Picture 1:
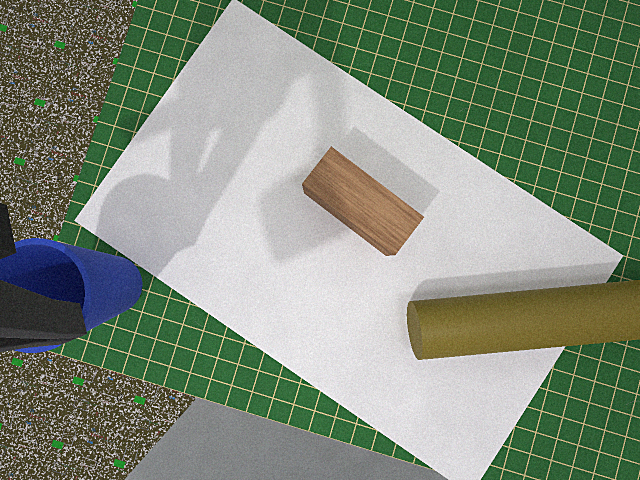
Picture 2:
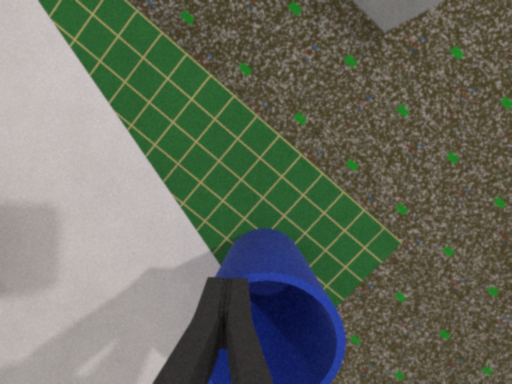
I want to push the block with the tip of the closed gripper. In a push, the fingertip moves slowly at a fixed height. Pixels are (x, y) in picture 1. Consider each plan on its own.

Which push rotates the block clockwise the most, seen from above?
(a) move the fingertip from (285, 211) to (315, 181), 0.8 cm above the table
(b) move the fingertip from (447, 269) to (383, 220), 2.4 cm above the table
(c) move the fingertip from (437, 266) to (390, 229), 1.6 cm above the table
(a)
